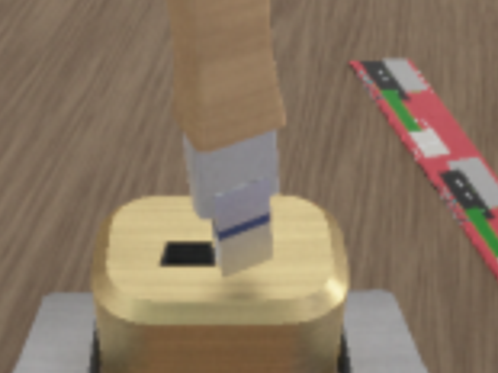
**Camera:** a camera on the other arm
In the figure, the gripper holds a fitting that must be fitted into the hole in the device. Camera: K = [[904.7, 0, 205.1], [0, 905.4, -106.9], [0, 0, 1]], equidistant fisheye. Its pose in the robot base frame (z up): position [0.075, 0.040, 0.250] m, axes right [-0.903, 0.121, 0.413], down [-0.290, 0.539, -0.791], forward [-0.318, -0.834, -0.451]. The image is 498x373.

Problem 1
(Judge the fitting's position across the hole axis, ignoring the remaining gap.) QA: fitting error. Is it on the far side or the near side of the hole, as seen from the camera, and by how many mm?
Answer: Near side, 3.6 mm
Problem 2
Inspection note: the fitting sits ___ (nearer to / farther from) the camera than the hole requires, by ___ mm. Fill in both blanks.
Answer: Nearer to, 3.6 mm
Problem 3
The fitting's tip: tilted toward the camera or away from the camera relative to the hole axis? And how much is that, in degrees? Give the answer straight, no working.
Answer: away, 1 deg
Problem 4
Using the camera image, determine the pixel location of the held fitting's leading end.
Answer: [241, 258]
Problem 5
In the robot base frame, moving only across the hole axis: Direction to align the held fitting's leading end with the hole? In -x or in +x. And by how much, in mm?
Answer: +x, 4.5 mm
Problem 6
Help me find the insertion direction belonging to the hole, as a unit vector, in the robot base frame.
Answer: [-0.40, 0.17, -0.90]
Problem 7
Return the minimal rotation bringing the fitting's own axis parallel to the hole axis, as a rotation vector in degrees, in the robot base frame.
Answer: [0, -5, -1]
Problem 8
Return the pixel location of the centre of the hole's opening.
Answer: [188, 253]
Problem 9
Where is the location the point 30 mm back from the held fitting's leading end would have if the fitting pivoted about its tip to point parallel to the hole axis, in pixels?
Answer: [247, 17]
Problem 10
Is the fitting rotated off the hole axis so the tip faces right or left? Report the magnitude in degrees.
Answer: right, 5 deg
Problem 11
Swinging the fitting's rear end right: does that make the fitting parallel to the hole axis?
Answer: yes
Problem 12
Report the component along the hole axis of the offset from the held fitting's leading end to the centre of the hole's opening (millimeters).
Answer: 3.0 mm
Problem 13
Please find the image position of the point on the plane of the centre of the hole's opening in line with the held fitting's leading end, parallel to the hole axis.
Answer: [240, 277]
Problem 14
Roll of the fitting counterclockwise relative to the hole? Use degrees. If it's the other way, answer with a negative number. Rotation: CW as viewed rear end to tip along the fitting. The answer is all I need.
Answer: 23
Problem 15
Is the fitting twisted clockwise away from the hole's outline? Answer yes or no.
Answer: No
